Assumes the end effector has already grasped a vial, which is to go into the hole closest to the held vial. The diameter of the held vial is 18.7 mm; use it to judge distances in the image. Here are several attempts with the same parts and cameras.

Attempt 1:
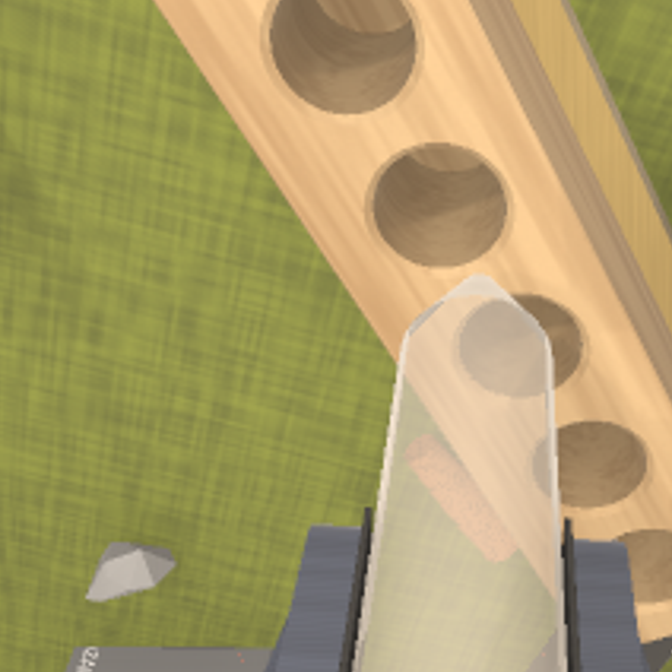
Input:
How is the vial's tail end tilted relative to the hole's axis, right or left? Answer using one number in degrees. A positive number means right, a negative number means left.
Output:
0
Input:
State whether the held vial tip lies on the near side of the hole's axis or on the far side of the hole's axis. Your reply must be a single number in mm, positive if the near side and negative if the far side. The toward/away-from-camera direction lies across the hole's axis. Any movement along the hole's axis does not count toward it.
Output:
-1
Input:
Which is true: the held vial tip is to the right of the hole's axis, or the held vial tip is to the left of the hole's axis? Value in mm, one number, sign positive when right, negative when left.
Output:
7
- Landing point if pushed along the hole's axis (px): (482, 223)
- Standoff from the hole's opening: 19 mm

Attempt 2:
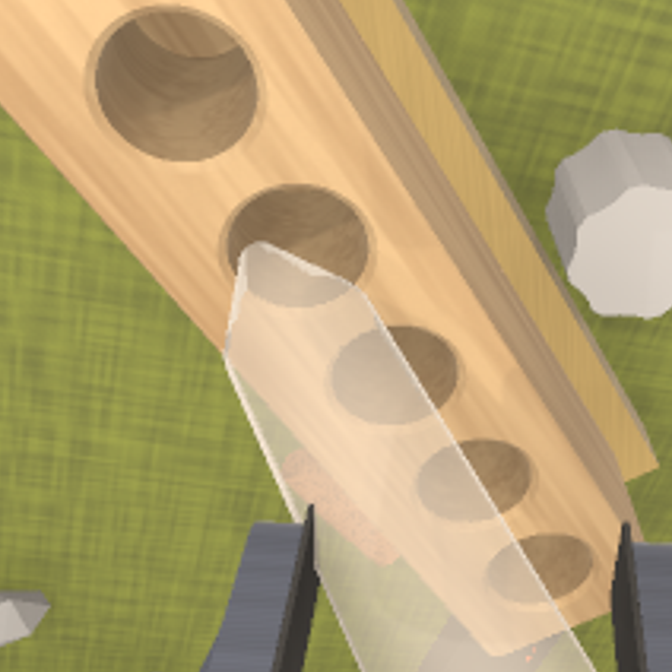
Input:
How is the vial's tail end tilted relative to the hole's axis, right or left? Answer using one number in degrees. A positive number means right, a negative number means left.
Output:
18
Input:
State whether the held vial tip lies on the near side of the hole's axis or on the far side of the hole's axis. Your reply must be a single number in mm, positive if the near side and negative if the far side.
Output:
7
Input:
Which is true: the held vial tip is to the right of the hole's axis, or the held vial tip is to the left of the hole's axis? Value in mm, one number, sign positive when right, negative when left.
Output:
-5
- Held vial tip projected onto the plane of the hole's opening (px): (258, 209)
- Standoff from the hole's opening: 12 mm

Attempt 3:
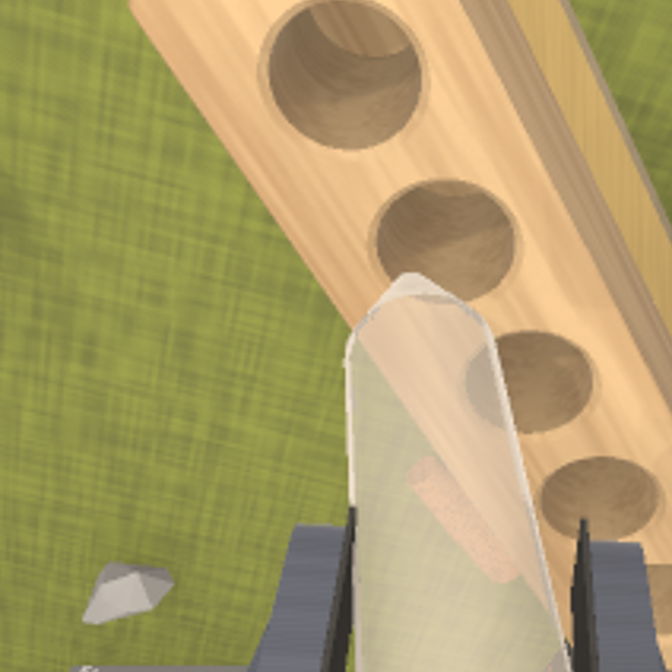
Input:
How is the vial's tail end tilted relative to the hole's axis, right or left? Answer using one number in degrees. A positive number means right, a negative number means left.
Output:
8
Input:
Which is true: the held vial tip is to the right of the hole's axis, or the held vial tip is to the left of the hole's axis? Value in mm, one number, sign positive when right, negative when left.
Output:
-4
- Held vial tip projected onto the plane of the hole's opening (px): (416, 247)
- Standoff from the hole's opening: 11 mm

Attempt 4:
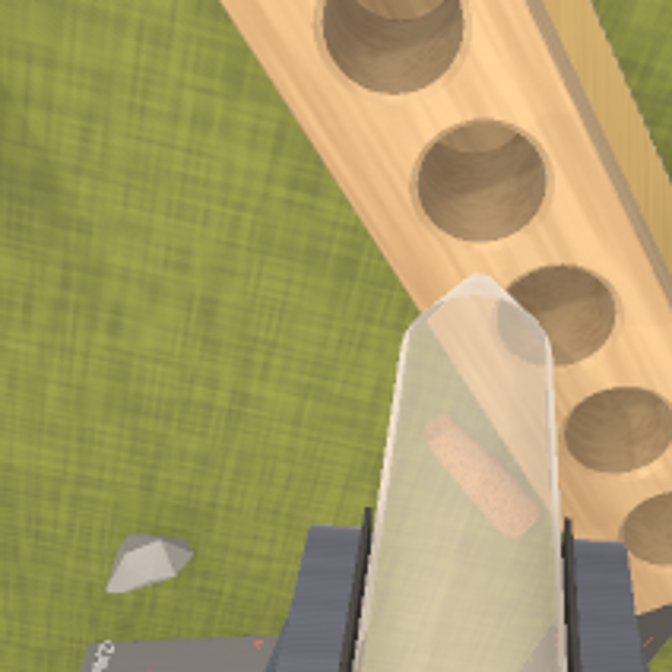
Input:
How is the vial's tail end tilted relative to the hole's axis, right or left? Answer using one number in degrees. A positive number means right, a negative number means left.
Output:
-3
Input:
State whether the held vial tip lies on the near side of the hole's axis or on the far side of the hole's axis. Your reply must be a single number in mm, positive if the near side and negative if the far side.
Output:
-1
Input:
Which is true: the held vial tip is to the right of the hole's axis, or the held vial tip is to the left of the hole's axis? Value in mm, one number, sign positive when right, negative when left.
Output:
-1
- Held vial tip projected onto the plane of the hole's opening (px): (473, 197)
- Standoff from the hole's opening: 27 mm

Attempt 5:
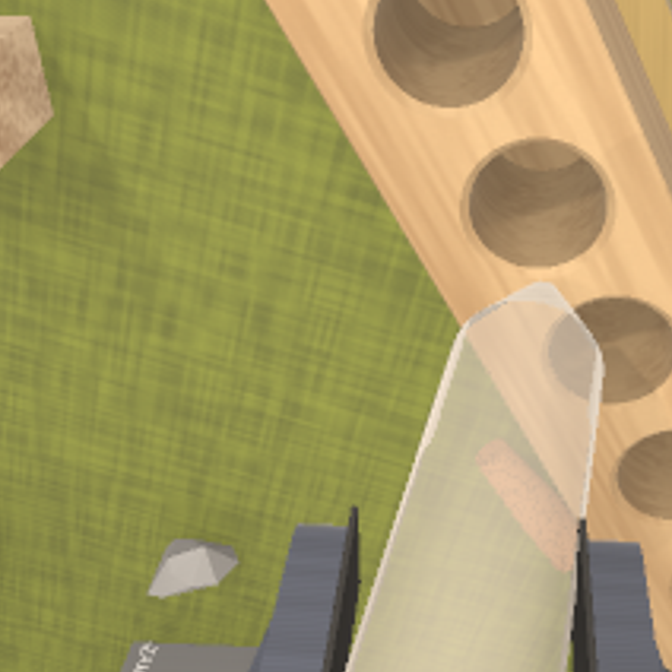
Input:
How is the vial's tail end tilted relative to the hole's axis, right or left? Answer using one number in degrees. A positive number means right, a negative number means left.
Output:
-5
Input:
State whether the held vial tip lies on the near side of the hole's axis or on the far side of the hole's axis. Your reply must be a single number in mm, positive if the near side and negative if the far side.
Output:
-4
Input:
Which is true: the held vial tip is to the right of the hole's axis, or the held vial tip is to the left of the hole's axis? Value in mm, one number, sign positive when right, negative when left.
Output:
1
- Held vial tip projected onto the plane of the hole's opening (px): (545, 239)
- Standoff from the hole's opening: 16 mm

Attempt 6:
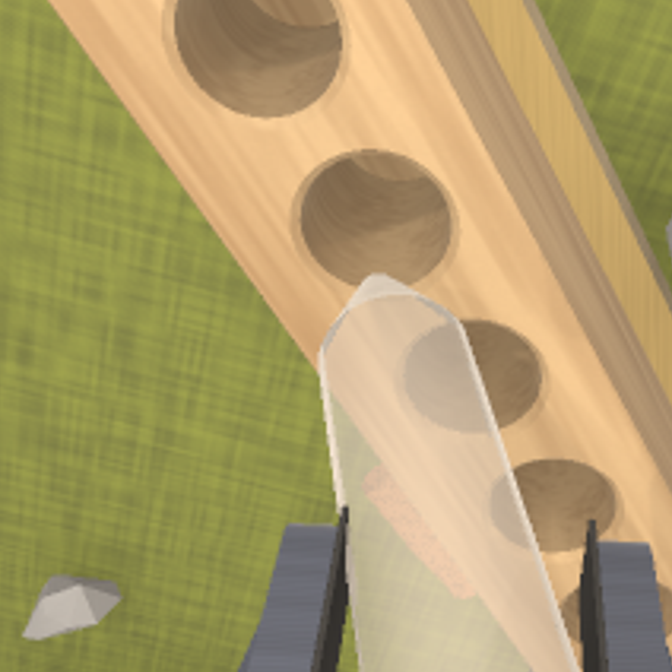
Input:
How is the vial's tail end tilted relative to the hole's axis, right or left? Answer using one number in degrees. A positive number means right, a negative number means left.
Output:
13
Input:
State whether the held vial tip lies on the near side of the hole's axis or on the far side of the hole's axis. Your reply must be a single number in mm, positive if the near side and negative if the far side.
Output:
-8
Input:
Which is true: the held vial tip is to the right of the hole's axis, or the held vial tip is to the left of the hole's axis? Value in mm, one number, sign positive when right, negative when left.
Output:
2
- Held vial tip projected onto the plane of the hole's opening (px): (378, 284)
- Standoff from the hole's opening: 1 mm

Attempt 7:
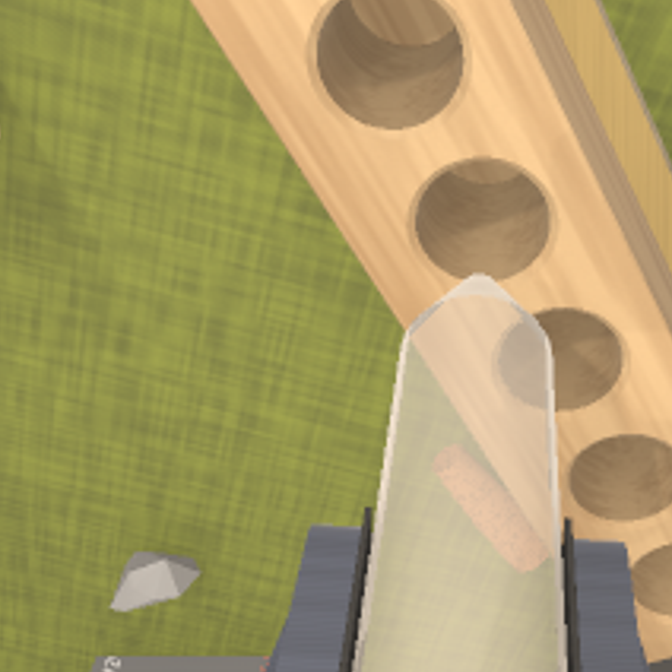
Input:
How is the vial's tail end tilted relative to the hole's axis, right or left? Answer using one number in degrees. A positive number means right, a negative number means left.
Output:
0
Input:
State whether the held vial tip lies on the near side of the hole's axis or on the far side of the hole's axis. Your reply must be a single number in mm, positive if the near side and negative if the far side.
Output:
0
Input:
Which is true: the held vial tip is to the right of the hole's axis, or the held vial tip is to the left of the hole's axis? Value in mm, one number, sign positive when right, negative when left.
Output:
0
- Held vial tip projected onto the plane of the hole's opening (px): (482, 228)
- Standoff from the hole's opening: 17 mm

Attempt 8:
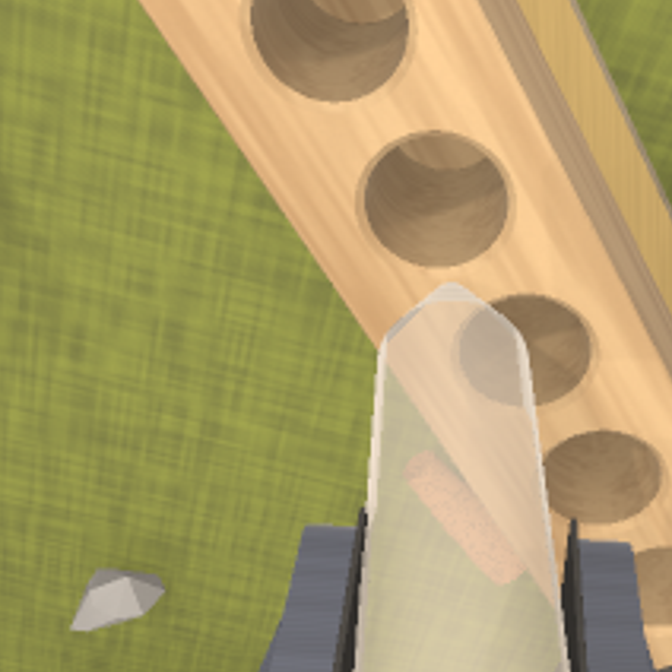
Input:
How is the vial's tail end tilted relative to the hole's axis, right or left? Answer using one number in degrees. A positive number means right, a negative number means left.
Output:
3
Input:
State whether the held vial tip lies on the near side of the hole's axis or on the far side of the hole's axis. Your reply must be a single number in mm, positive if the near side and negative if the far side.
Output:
-9
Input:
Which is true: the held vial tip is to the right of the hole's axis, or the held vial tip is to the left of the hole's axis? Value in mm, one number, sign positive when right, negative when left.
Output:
3
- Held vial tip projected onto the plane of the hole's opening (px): (453, 265)
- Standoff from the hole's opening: 9 mm
